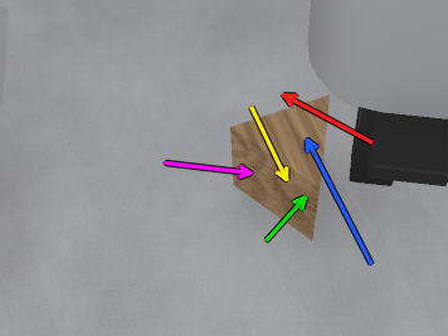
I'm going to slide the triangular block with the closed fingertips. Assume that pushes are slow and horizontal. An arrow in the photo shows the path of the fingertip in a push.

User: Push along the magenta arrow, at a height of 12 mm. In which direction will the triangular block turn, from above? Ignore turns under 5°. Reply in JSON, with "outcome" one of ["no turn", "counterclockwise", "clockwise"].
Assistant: {"outcome": "no turn"}
